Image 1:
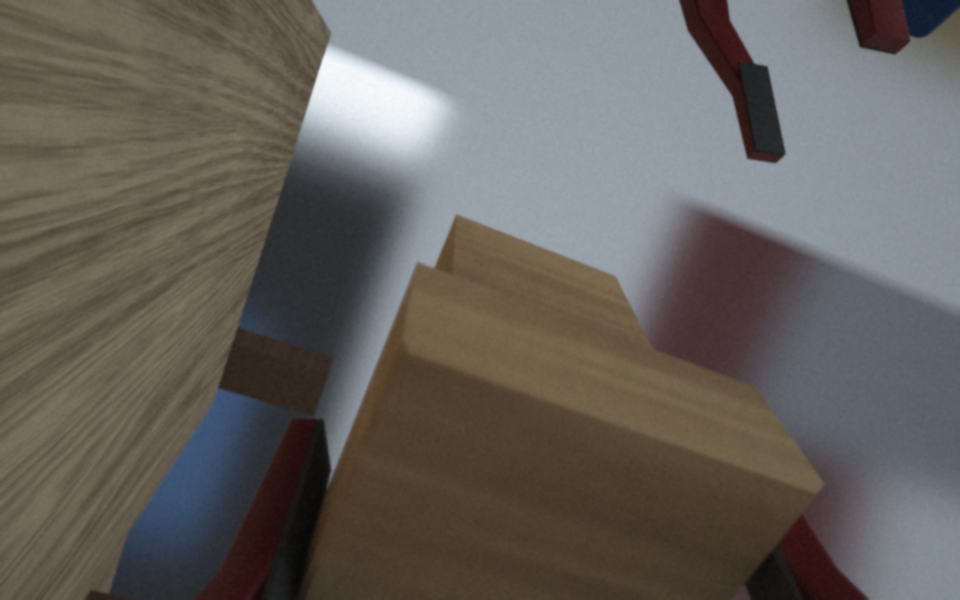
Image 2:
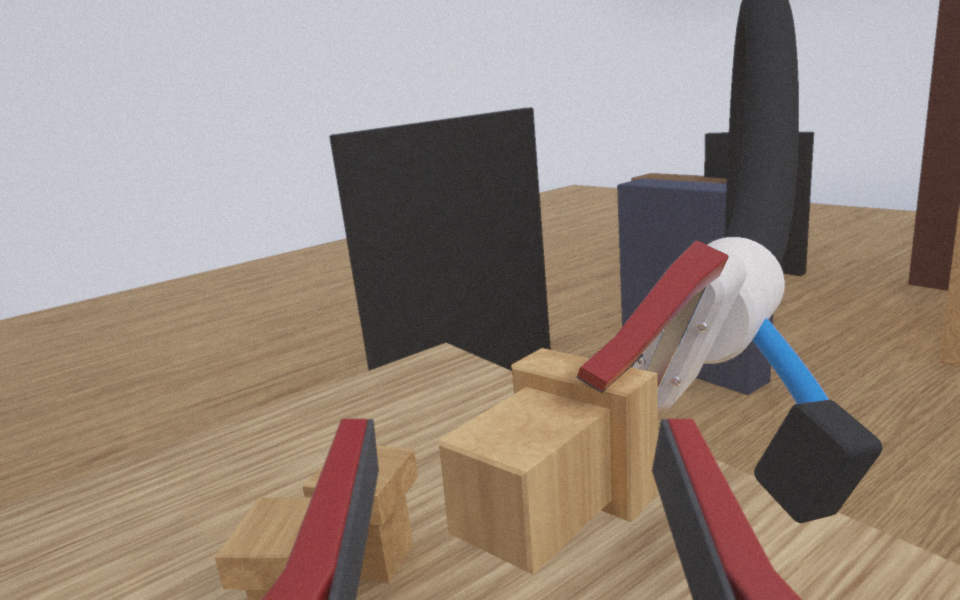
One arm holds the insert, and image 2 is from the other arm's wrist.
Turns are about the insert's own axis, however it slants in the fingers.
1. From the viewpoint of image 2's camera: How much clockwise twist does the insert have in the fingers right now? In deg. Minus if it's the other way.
-22
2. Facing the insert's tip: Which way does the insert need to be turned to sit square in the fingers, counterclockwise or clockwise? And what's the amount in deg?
clockwise, 22 deg
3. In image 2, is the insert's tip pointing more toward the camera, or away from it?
toward
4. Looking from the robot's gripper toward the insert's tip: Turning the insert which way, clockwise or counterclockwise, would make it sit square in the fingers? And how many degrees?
counterclockwise, 22 deg
